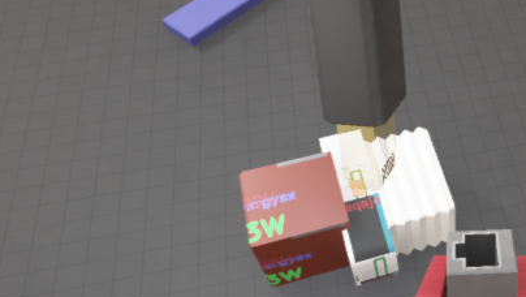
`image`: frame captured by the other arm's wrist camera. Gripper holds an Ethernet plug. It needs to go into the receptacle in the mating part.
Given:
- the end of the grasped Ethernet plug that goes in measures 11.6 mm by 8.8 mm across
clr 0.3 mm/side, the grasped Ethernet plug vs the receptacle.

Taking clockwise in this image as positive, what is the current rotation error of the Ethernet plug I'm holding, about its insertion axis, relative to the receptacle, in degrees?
+13°

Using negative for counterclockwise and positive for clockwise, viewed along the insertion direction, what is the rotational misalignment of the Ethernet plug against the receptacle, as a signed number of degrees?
+13°

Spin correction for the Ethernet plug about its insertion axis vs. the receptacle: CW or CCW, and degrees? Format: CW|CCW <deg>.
CCW 13

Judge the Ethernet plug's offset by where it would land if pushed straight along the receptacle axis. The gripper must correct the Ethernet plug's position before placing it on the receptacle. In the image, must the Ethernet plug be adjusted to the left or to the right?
To the right

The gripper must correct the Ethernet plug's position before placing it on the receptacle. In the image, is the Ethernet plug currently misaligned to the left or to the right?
To the left

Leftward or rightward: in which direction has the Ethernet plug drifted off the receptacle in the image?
Leftward
